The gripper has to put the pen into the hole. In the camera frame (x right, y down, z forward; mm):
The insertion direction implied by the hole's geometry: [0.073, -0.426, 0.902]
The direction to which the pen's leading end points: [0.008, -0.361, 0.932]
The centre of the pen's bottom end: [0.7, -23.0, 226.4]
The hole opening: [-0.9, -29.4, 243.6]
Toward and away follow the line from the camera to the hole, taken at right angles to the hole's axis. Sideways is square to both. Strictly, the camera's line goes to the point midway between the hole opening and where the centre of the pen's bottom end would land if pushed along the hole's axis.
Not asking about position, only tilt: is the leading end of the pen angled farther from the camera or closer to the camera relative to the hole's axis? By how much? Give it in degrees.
farther, 5 deg
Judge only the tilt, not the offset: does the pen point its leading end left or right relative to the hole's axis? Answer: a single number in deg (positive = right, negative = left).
-3
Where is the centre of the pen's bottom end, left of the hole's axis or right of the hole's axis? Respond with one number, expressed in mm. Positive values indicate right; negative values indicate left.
2.5
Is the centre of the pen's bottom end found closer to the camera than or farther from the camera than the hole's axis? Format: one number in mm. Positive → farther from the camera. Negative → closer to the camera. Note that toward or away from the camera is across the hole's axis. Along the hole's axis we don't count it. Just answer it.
-2.1
